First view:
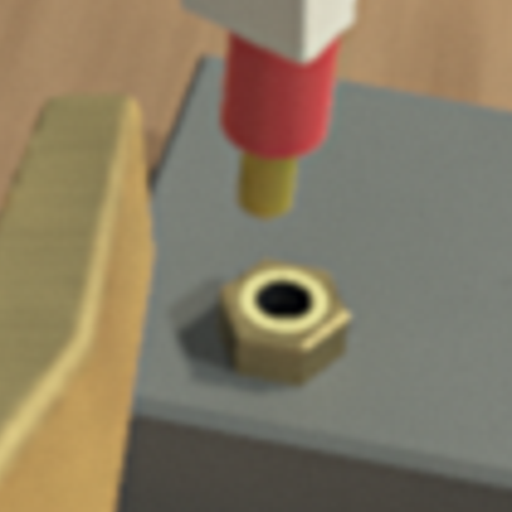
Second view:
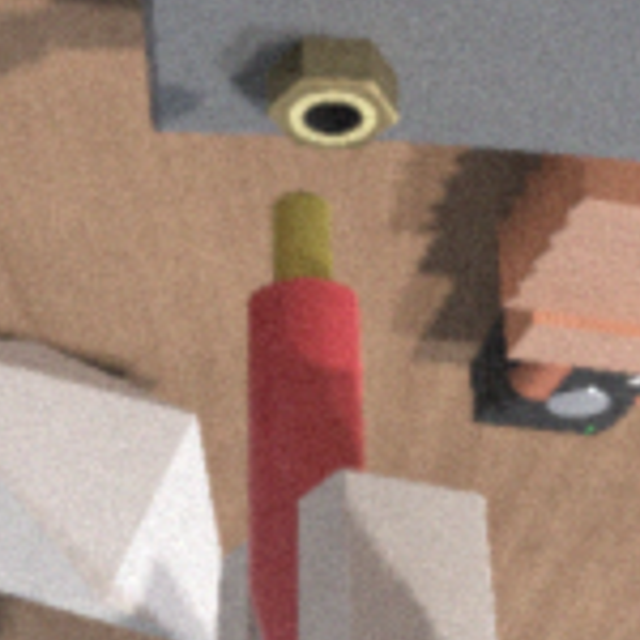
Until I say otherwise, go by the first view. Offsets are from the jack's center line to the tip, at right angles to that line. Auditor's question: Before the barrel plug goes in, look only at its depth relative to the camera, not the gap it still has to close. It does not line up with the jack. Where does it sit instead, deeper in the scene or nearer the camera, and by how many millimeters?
Deeper in the scene, 1.7 mm

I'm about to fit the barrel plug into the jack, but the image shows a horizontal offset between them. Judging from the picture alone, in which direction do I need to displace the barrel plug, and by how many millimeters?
Right, 2.8 mm.
